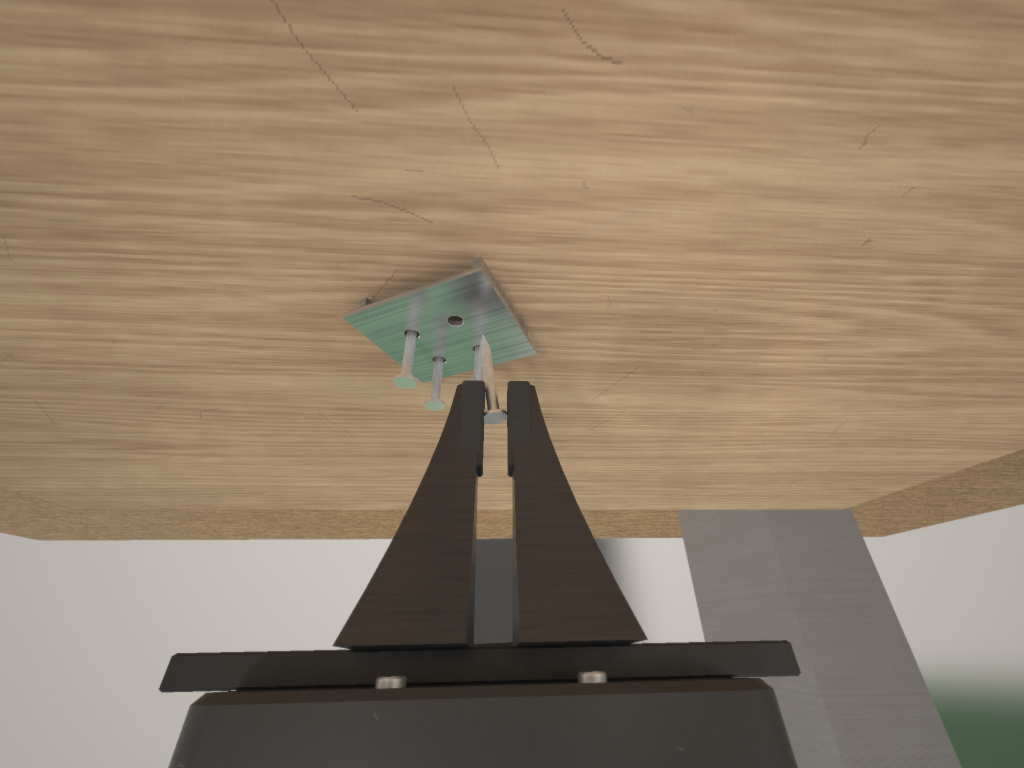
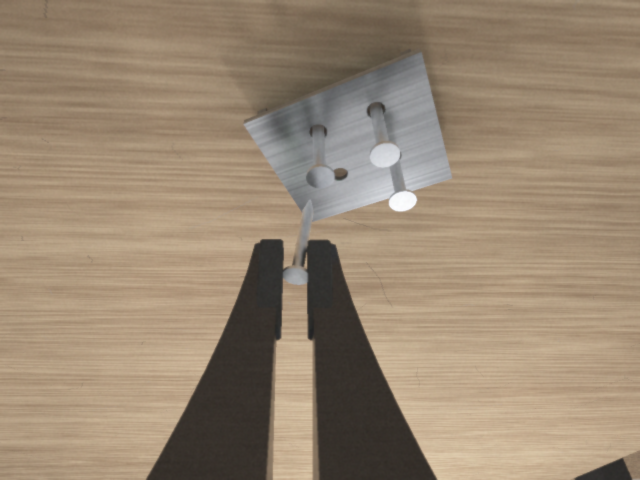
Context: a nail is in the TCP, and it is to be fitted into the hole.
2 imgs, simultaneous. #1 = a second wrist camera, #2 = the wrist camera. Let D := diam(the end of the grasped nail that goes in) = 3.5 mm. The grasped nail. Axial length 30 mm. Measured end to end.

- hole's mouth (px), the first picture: (455, 321)
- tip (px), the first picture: (482, 335)
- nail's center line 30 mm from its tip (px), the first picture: (494, 416)
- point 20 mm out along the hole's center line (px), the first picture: (451, 370)
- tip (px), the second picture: (310, 199)
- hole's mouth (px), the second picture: (339, 174)
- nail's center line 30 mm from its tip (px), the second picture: (296, 275)
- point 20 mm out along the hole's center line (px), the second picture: (343, 219)
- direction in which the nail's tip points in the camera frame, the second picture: [0.12, -0.76, 0.64]
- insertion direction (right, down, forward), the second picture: [-0.03, -0.77, 0.64]
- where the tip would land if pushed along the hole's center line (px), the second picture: (309, 182)
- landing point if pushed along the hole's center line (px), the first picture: (483, 315)
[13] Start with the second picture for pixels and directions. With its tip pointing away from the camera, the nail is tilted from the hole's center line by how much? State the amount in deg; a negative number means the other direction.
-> 1
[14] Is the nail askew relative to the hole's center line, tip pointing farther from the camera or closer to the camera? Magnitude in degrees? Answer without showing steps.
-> farther, 1 degree
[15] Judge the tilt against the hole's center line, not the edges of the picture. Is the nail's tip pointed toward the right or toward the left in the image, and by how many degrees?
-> Toward the right, 8°
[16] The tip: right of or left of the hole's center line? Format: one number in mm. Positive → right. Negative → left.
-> -10.0
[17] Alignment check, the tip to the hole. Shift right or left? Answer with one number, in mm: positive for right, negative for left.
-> 10.0
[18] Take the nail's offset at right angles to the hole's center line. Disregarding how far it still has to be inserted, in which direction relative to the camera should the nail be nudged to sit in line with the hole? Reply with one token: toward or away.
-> toward
